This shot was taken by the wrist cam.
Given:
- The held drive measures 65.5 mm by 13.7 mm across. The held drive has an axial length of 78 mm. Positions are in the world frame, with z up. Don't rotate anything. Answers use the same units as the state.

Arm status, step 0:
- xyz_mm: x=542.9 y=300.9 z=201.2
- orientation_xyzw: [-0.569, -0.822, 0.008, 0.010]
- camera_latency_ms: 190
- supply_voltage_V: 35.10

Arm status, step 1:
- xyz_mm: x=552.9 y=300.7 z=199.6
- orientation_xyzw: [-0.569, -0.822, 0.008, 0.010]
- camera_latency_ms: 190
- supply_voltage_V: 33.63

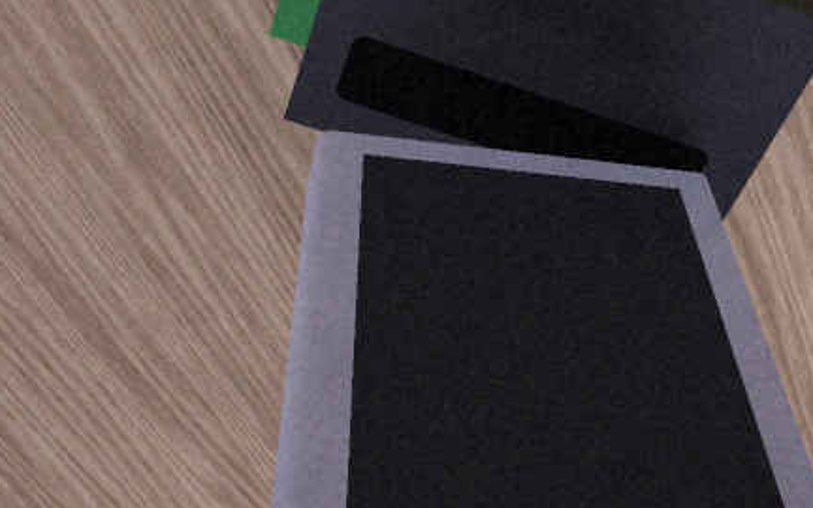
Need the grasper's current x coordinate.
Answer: 552.9 mm

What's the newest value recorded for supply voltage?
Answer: 33.63 V

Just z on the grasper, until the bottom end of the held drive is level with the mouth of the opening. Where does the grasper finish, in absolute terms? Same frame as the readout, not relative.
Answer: x=552.9 y=300.7 z=186.5
